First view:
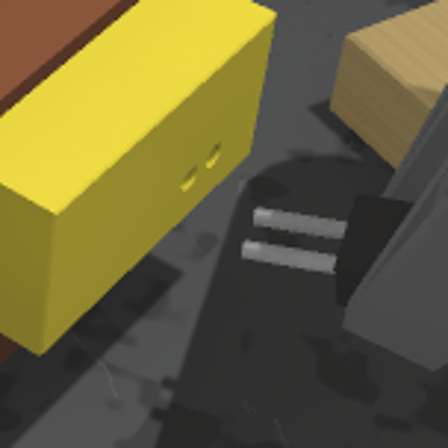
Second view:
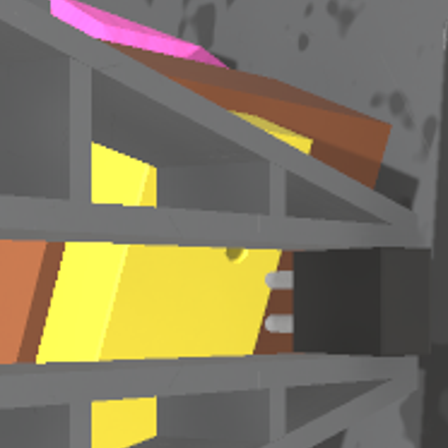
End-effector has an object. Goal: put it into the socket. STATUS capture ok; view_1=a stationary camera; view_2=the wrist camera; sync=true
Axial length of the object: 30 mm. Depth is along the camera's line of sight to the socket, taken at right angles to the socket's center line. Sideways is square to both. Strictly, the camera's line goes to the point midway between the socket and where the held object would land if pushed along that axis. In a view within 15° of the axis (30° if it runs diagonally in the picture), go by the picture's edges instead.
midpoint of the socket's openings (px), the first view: [201, 166]
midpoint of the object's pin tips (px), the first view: [250, 232]
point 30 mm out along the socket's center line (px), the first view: [437, 290]
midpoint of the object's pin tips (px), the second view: [272, 301]
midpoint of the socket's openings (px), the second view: [242, 230]
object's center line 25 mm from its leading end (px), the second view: [382, 301]
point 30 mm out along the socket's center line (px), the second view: [389, 307]
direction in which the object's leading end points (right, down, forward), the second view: [-0.50, 0.00, 0.86]
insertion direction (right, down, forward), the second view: [-0.58, -0.31, 0.75]
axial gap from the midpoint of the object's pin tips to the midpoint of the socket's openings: 10 mm
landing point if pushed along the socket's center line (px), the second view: [227, 276]
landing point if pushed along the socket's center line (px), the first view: [174, 191]

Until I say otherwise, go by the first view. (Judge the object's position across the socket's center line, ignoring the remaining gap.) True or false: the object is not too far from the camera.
True

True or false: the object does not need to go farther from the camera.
False

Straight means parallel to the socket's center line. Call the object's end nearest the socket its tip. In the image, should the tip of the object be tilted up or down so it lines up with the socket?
up

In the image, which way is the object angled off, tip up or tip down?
Tip down

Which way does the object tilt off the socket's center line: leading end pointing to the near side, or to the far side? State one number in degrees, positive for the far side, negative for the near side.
-5.4

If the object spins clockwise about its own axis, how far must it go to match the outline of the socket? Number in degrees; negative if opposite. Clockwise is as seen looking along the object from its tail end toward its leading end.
7.3

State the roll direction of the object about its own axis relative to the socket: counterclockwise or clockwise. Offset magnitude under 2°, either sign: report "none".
counterclockwise
